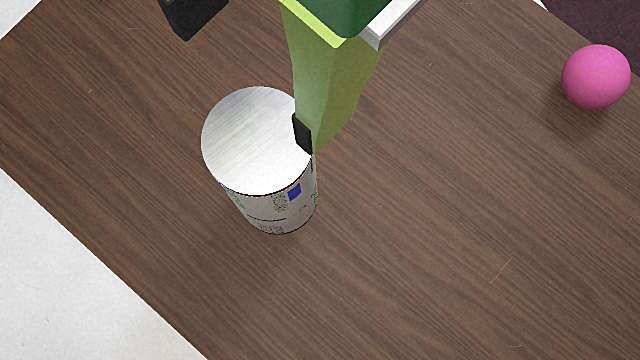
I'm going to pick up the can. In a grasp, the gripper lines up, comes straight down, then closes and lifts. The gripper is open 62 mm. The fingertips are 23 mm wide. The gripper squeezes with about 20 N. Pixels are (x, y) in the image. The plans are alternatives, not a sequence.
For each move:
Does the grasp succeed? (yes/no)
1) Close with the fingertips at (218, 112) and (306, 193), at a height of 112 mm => yes
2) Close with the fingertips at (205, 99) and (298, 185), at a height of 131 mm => yes
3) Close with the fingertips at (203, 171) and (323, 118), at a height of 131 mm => yes
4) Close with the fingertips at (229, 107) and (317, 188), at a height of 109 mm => yes
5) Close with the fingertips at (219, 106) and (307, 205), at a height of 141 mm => no
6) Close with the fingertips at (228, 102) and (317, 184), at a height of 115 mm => yes
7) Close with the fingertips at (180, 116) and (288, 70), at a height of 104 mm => no
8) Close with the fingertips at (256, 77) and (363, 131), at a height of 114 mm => no
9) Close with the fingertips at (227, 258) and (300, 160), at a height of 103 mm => no
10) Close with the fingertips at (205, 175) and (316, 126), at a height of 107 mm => yes
